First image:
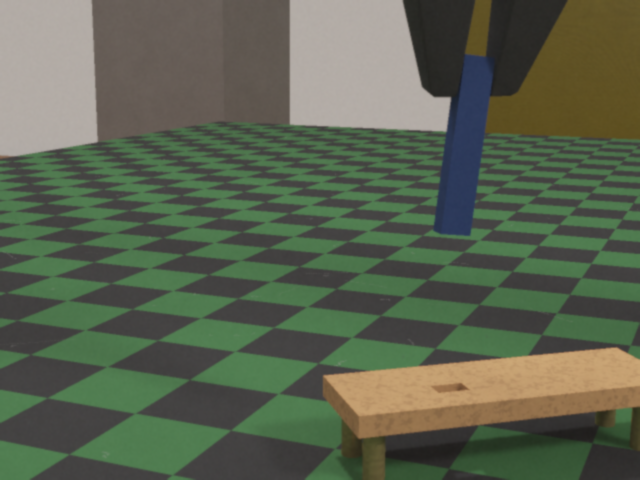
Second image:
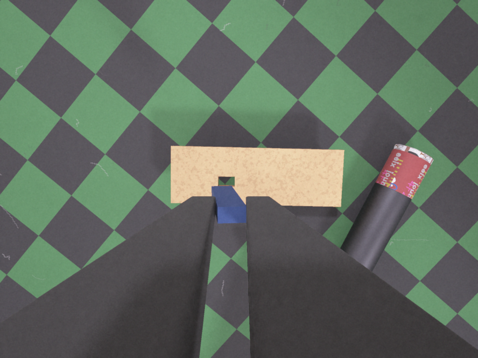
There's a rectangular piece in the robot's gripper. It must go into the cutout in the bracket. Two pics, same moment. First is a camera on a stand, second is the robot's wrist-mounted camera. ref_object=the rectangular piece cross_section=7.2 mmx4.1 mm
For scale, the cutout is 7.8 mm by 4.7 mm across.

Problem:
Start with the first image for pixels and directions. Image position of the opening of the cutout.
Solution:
(450,387)

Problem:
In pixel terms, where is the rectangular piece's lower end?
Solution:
(451,233)

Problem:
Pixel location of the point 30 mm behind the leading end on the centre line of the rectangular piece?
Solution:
(470,98)

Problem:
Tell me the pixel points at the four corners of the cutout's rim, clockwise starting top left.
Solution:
(430,386), (461,382), (469,389), (438,393)

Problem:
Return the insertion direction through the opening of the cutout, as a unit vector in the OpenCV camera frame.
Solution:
[0.00, 0.98, 0.21]

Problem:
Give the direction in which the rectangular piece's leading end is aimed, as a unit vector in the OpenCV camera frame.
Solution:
[-0.11, 0.98, 0.17]

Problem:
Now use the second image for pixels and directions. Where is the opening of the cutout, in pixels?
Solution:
(226,181)

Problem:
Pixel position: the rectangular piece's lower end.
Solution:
(221,191)

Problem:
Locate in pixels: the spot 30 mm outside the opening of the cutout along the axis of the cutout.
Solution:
(223,191)

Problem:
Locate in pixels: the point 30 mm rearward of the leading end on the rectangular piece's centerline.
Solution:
(229,207)

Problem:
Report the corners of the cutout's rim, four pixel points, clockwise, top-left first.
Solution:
(218,176), (234,176), (234,186), (217,186)

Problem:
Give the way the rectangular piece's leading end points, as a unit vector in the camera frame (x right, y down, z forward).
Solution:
[-0.12, -0.11, 0.99]

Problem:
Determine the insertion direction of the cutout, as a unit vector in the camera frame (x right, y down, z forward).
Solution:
[0.00, -0.12, 0.99]

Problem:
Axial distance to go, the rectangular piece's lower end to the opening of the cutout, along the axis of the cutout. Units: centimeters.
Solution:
3.60 cm

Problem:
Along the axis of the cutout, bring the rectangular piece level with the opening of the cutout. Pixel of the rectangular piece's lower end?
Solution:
(225,179)

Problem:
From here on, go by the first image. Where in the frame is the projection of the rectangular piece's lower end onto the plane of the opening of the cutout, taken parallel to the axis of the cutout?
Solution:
(446,386)

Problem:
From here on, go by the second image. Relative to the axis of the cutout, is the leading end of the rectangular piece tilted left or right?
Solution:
left

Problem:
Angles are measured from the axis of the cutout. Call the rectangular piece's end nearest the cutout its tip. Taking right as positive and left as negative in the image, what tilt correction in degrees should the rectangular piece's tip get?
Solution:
7°
